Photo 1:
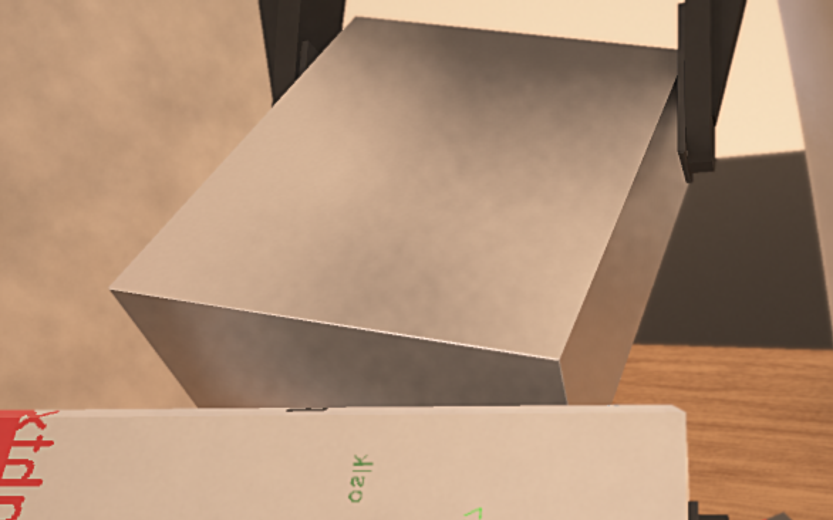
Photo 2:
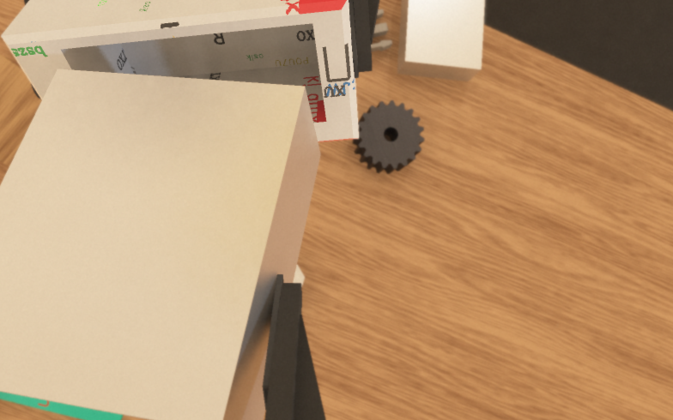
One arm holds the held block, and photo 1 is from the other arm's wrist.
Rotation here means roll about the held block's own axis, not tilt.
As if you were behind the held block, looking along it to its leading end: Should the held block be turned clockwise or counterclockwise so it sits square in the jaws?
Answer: Clockwise
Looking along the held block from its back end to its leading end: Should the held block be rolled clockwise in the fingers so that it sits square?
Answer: Yes
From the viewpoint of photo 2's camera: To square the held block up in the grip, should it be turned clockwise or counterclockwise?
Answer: Clockwise
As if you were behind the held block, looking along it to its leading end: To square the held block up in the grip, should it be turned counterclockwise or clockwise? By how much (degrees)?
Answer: Clockwise, 7°
